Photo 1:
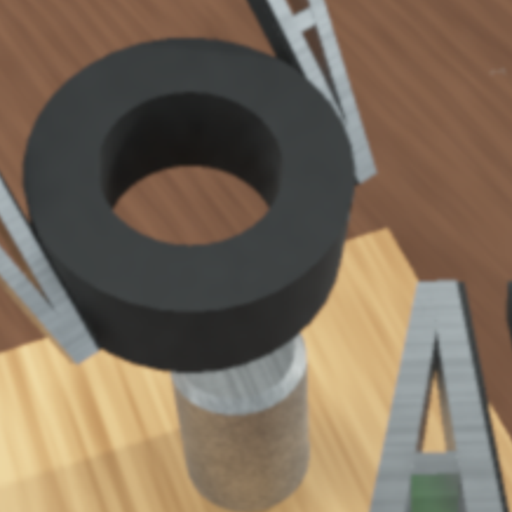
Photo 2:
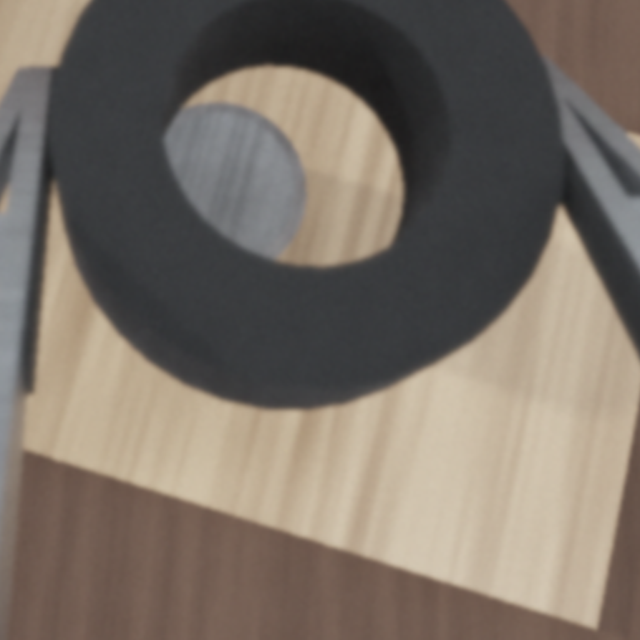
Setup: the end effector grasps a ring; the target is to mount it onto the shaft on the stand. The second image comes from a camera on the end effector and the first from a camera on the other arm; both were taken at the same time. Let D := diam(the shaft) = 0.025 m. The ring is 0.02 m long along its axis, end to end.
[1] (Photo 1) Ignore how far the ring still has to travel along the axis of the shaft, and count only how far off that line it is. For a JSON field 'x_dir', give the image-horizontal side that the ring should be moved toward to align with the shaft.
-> right
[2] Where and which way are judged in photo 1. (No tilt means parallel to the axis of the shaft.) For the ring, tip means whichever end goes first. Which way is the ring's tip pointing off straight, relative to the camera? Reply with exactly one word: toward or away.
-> away
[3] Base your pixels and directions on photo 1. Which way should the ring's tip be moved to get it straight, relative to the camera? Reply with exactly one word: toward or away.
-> toward
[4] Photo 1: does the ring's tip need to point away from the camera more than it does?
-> no
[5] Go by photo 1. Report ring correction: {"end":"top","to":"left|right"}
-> {"end":"top","to":"left"}
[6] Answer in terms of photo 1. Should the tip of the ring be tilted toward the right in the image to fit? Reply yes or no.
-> yes
